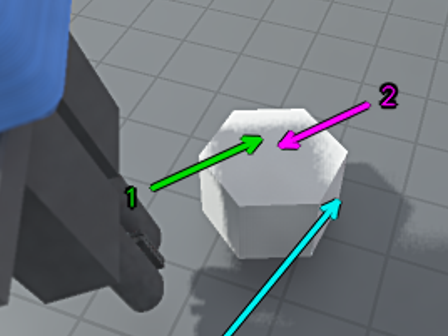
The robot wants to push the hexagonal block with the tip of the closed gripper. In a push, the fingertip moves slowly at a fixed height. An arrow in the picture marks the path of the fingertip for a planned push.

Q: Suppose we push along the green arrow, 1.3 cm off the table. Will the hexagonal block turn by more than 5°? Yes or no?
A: Yes
